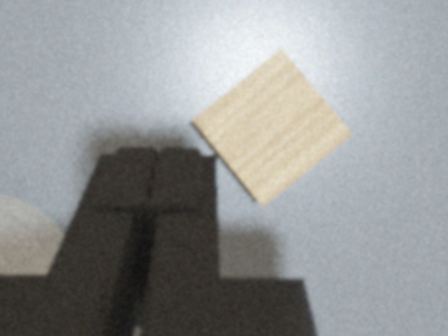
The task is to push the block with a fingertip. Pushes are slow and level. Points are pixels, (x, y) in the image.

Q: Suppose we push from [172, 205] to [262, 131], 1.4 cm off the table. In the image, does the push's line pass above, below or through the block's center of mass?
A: Through it

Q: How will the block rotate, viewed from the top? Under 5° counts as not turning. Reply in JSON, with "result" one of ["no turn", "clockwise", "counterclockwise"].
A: {"result": "no turn"}
